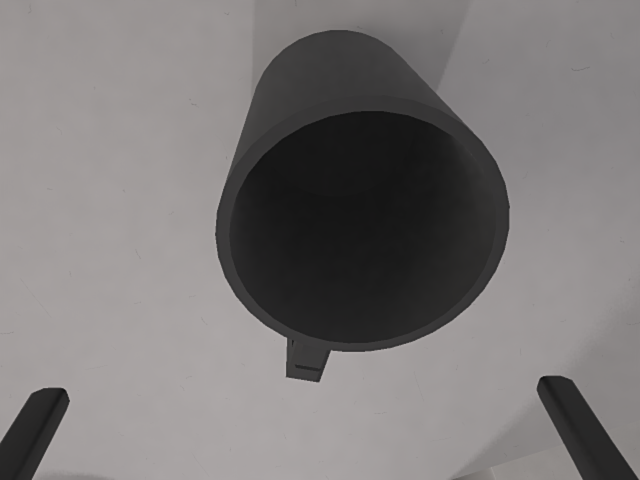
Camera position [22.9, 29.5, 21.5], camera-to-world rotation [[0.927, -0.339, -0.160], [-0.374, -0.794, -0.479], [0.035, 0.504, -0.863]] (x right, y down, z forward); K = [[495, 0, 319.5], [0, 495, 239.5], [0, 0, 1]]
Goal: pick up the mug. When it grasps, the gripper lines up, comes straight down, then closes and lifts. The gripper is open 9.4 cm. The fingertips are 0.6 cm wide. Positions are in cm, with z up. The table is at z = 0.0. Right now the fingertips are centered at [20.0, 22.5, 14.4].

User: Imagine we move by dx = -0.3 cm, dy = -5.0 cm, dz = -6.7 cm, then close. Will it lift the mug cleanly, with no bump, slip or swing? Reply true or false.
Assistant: true

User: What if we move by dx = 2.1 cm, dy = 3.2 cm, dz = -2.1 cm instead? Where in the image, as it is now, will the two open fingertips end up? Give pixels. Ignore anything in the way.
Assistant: [100, 175] and [574, 170]

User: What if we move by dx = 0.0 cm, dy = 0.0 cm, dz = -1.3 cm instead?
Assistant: [92, 348] and [513, 339]

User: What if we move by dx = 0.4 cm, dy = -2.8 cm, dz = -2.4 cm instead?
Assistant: [182, 391] and [532, 382]

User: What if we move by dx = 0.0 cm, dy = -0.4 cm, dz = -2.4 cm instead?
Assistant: [118, 330] and [500, 322]

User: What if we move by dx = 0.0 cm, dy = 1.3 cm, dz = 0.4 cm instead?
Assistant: [14, 364] and [534, 353]

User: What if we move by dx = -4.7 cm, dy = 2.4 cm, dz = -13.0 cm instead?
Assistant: [62, 150] and [289, 148]
